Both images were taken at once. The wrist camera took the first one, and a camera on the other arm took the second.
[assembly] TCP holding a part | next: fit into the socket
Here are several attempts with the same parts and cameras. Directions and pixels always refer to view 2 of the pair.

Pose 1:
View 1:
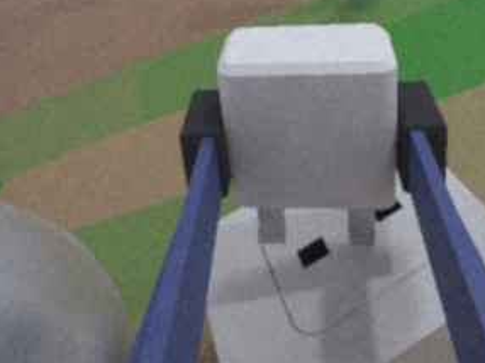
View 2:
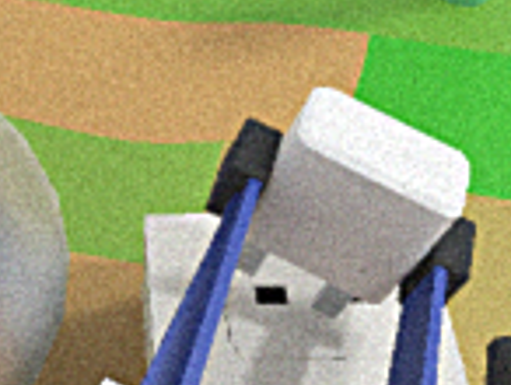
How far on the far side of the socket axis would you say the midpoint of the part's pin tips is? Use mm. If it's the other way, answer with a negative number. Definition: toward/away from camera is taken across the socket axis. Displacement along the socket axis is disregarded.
-3.3
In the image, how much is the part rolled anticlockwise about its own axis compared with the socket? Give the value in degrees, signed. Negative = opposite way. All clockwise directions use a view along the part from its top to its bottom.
-24
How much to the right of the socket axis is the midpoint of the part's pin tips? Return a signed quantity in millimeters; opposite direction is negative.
-8.0
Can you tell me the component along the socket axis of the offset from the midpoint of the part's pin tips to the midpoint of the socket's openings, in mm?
4.0 mm

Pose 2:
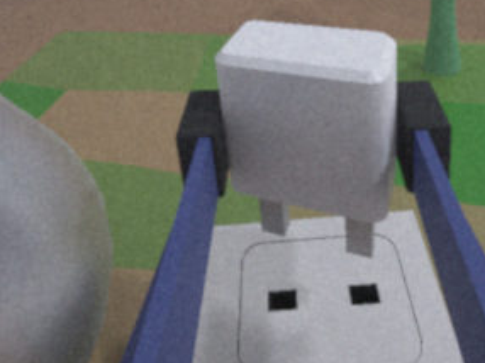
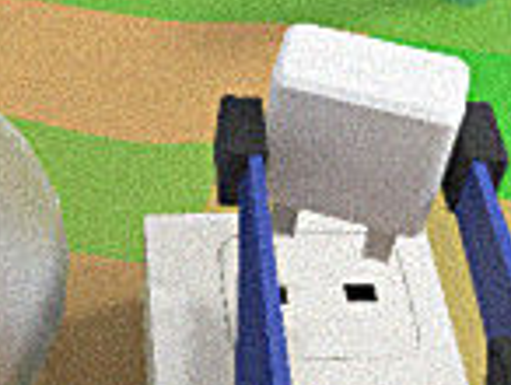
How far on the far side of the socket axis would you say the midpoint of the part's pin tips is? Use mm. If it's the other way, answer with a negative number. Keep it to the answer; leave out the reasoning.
-0.3
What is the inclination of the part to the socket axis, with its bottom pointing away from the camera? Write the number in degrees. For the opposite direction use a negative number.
-3
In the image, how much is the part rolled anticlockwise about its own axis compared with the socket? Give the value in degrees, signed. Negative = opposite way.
-20
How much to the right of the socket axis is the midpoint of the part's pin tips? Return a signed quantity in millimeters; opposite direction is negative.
0.1
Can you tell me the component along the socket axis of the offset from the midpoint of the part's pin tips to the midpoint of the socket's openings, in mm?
22.1 mm
